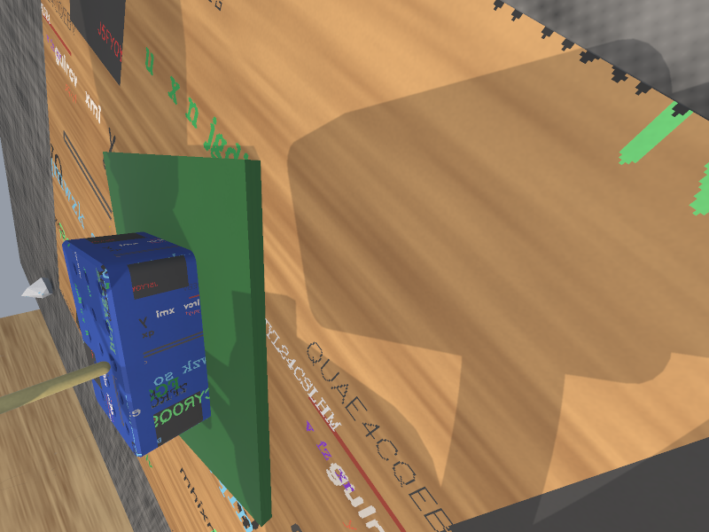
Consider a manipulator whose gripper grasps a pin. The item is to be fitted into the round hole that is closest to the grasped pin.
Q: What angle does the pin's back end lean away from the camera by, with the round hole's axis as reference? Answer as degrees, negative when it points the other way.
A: 0
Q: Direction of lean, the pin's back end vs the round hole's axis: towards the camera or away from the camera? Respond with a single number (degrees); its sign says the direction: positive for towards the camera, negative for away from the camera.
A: 0
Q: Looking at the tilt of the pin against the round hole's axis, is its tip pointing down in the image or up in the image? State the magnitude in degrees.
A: 0 degrees
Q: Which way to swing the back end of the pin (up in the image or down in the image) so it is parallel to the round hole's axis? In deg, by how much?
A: 0 degrees
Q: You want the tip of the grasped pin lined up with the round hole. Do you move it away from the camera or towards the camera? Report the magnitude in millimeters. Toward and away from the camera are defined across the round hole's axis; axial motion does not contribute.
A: 0.0 mm
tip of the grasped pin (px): (110, 365)
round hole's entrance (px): (113, 363)
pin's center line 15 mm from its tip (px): (50, 387)
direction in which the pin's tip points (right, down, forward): [0.62, -0.20, 0.76]
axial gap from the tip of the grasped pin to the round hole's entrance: 1.0 mm
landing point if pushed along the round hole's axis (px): (113, 364)
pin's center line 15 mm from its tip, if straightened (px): (50, 387)
